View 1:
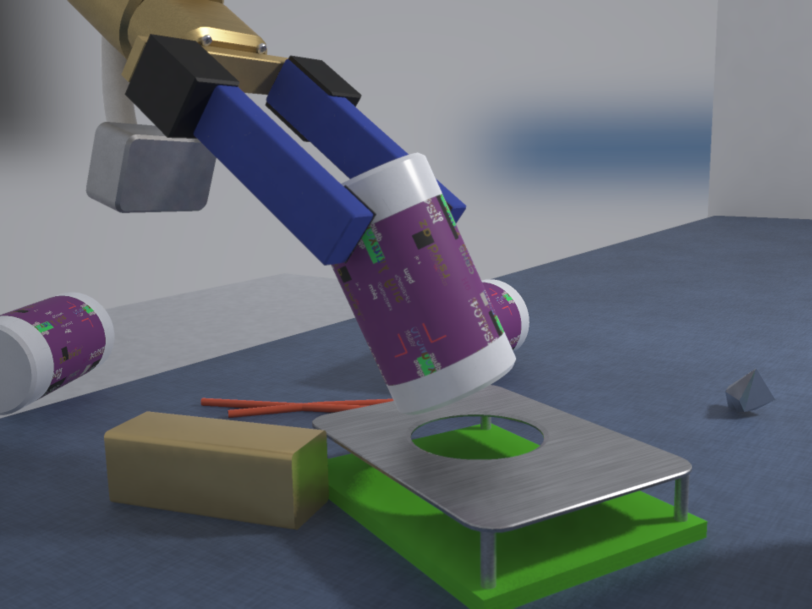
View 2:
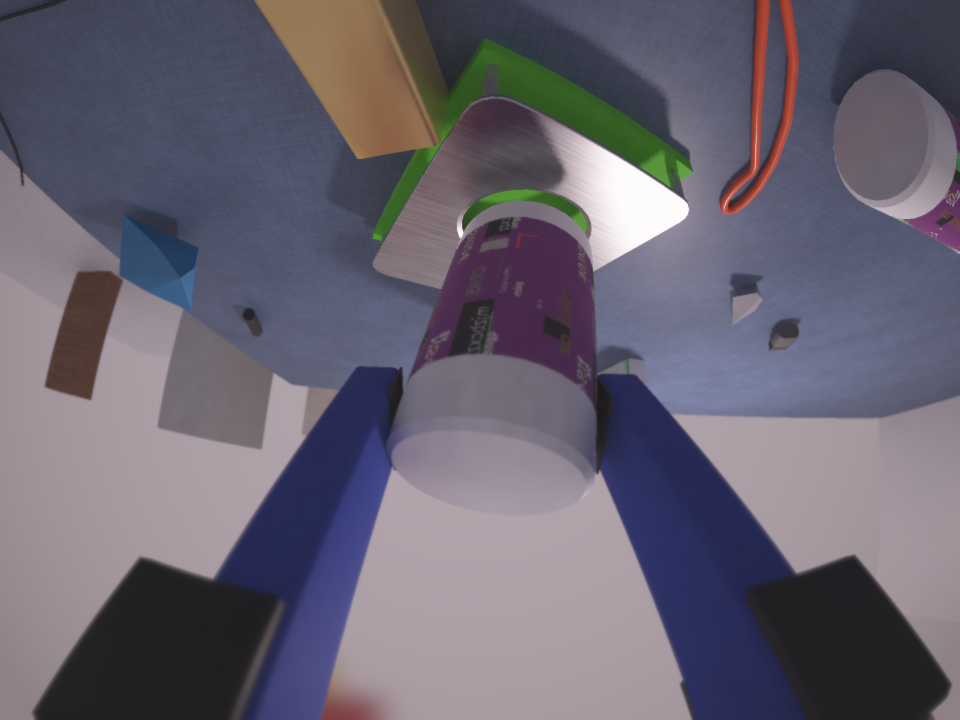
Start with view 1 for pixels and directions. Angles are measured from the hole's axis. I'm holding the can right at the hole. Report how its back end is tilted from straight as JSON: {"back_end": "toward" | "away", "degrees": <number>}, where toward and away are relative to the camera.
{"back_end": "away", "degrees": 5}
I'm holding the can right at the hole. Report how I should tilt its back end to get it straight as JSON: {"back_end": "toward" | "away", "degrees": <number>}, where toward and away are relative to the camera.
{"back_end": "toward", "degrees": 5}
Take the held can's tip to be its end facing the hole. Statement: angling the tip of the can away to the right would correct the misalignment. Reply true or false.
false
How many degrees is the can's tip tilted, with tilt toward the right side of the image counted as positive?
24°
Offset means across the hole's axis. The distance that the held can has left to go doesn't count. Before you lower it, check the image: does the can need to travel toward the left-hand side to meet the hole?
No
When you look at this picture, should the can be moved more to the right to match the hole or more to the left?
right
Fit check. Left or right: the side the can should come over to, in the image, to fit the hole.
Right
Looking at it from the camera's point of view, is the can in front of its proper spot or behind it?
behind
